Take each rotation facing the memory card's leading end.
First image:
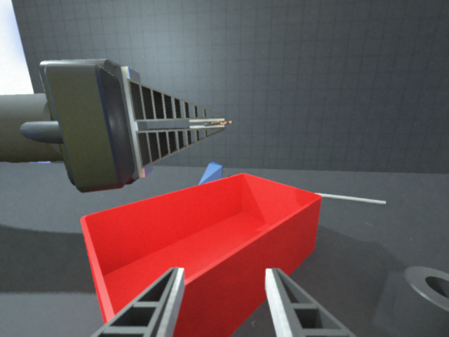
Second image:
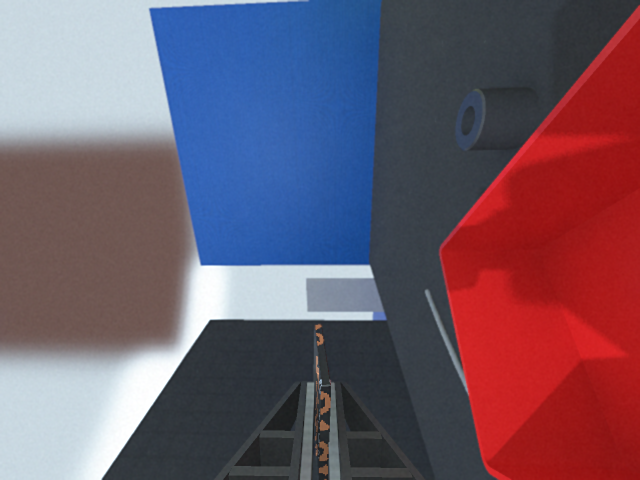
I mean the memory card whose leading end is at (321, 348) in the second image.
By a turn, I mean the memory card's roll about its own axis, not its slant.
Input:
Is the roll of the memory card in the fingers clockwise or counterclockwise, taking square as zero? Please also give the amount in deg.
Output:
counterclockwise, 5°
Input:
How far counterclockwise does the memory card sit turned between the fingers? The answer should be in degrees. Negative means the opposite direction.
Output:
5
